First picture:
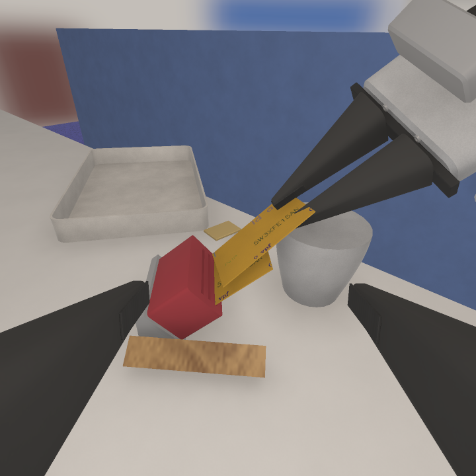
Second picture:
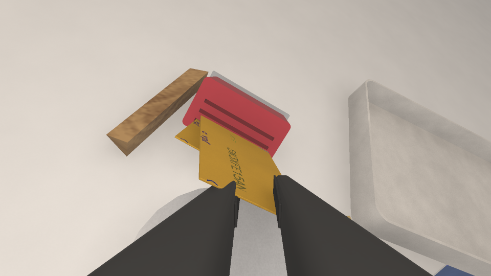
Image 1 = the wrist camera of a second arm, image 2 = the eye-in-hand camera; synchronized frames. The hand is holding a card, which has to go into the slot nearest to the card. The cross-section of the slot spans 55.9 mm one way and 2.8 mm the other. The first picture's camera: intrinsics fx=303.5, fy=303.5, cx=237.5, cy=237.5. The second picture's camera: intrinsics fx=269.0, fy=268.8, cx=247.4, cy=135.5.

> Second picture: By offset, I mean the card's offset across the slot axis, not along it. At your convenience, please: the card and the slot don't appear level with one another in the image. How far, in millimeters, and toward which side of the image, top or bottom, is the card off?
Toward the bottom, 2.1 mm
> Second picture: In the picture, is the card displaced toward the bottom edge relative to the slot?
Yes
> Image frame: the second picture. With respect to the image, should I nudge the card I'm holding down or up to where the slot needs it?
up
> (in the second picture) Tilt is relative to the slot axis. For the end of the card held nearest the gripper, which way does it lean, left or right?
right
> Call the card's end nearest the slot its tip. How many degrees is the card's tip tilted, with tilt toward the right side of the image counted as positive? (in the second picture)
-10°
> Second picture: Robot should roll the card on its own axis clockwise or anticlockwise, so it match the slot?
anticlockwise
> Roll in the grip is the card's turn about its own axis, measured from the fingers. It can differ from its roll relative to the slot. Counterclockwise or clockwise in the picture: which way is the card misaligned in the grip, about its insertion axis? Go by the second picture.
clockwise
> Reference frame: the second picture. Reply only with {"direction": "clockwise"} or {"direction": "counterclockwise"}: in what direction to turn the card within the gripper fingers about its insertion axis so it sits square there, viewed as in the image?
{"direction": "counterclockwise"}
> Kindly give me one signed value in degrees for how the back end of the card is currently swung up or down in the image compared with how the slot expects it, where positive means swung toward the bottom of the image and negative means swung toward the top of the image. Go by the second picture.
+6°
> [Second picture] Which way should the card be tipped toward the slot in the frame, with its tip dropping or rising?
dropping
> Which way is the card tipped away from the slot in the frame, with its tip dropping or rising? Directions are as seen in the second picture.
rising
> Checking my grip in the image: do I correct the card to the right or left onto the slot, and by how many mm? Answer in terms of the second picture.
Left, 1.5 mm
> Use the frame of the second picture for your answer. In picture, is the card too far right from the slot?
Yes
